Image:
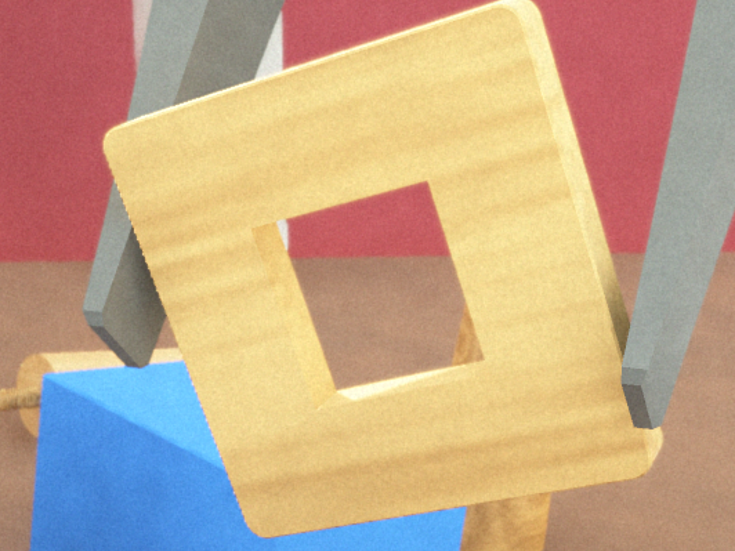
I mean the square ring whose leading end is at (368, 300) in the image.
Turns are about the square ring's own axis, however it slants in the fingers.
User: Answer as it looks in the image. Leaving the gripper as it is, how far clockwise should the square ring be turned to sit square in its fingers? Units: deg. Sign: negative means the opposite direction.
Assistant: 17.8

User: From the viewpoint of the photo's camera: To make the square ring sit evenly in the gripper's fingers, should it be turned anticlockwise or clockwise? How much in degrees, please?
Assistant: 17.8 deg clockwise

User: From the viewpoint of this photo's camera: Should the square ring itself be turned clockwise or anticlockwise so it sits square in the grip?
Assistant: clockwise

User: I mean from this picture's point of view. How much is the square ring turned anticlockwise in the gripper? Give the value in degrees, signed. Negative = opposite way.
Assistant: 17.8
